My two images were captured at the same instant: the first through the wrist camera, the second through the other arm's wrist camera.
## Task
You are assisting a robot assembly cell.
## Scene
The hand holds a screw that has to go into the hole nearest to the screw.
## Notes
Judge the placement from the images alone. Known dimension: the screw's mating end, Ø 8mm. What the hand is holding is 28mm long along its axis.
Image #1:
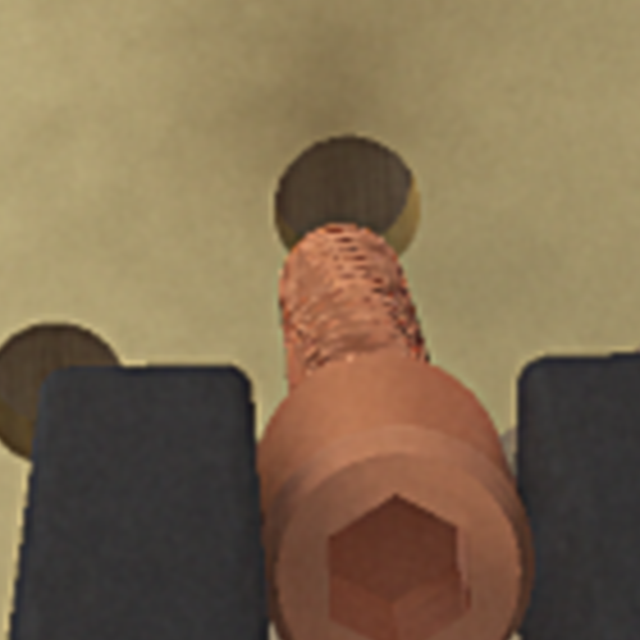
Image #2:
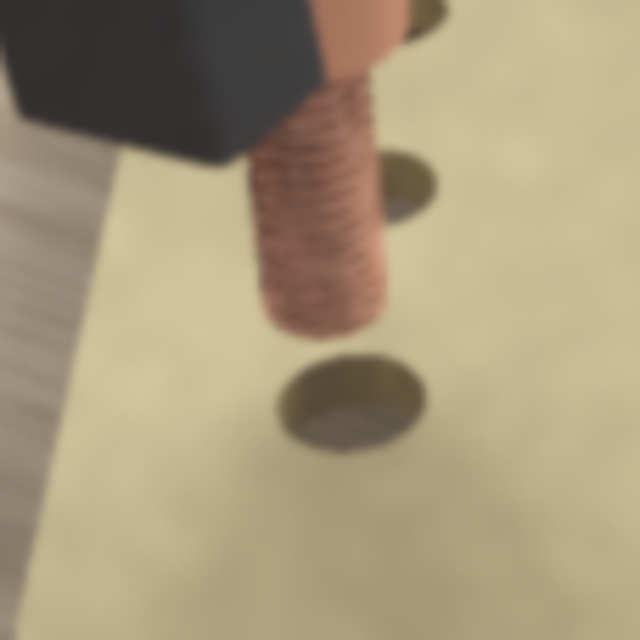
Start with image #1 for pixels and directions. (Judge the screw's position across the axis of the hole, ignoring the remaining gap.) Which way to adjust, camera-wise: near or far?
Near.
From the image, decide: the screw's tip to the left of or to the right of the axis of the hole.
left
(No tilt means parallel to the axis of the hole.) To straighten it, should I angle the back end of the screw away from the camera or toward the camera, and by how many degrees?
Away from the camera, 2 degrees
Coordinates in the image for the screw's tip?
(341, 287)
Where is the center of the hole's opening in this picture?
(347, 208)
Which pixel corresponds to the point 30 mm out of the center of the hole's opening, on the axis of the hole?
(407, 492)
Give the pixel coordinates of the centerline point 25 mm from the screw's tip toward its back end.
(390, 533)
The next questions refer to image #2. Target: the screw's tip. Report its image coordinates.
(325, 302)
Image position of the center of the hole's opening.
(351, 401)
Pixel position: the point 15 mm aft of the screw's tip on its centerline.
(306, 106)
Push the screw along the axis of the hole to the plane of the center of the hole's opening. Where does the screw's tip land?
(337, 383)
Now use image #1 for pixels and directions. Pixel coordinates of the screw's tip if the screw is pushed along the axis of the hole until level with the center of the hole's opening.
(332, 236)
